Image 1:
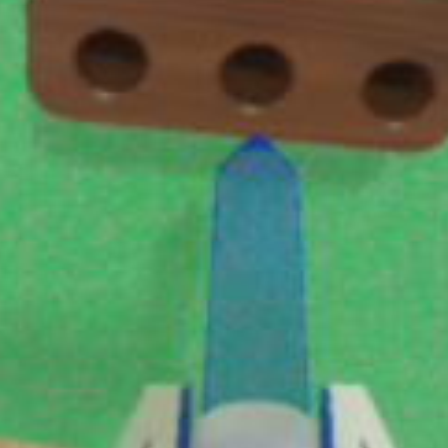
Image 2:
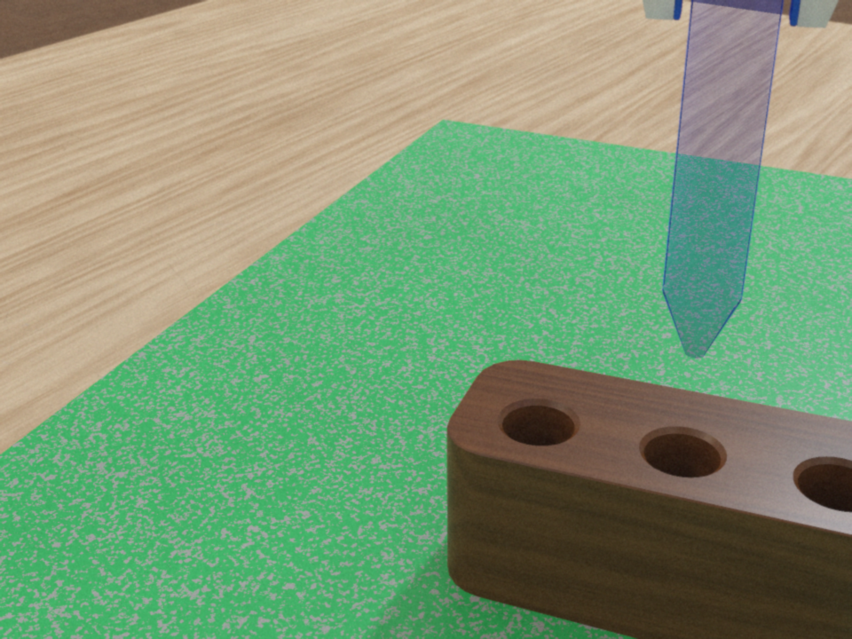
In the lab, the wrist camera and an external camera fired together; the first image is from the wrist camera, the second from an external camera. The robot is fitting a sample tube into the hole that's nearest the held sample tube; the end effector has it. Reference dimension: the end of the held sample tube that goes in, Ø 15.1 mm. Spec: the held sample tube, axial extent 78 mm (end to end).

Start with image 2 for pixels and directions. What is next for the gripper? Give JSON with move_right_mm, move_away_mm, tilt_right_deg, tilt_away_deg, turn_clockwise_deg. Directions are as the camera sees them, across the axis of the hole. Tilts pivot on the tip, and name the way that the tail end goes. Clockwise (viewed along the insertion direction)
{"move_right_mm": 0.0, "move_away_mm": -0.2, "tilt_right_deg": 0, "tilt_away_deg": 0, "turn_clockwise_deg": 0}
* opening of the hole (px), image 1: [256, 78]
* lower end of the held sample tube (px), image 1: [256, 141]
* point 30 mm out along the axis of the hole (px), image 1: [256, 160]
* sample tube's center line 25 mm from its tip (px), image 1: [256, 223]
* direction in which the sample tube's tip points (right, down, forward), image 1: [0.00, -0.63, 0.78]
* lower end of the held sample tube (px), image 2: [694, 353]
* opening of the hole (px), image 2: [682, 451]
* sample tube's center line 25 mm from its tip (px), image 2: [708, 239]
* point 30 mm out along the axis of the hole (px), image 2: [698, 327]
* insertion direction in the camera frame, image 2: [0.01, 0.87, 0.48]
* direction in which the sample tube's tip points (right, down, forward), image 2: [0.01, 0.88, 0.48]
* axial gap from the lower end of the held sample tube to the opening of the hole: 24 mm
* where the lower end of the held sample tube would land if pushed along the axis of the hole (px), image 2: [682, 450]
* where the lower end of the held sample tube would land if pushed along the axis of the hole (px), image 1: [256, 77]
